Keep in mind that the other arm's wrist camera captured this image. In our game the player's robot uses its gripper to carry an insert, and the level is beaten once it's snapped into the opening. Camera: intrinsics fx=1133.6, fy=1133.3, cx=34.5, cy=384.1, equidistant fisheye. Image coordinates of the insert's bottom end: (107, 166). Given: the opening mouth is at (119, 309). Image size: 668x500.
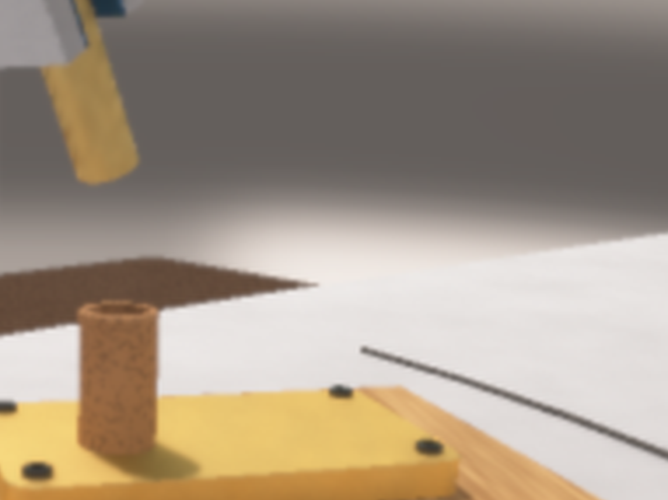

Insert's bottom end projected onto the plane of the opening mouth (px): (105, 322)
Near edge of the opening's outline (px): (119, 315)
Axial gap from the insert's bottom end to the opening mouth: 24.7 mm
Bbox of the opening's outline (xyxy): [89, 304, 149, 315]
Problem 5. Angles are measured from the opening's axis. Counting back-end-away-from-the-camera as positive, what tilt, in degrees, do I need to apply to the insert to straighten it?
23.4 degrees
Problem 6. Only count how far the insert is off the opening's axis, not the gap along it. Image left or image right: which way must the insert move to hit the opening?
Image right
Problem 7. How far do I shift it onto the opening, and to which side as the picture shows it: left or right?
2.3 mm to the right
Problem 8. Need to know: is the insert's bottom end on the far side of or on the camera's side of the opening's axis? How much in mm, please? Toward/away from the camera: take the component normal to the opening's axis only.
Can't tell exactly from this view: somewhere between 19.0 mm to the camera's side and 5.0 mm to the camera's side. I'd look again from closer, or from another side.
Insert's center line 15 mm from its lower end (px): (80, 81)
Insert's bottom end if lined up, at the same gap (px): (121, 162)
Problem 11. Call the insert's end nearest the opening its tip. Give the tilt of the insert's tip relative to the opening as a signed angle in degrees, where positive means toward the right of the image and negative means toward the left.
+16.0°
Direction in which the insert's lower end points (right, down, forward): [0.30, 0.76, 0.57]
